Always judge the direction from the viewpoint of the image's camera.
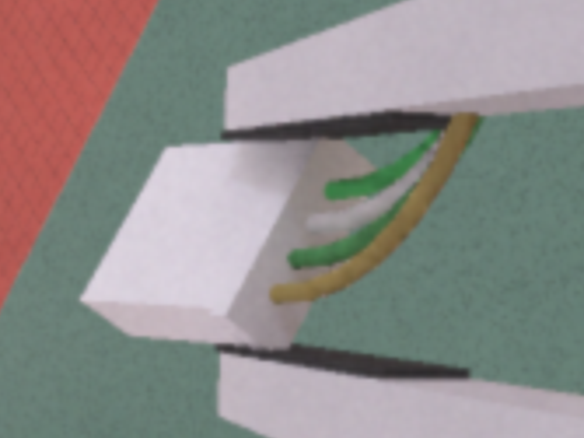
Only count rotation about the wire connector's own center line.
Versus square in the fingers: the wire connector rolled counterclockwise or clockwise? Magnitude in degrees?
32° clockwise
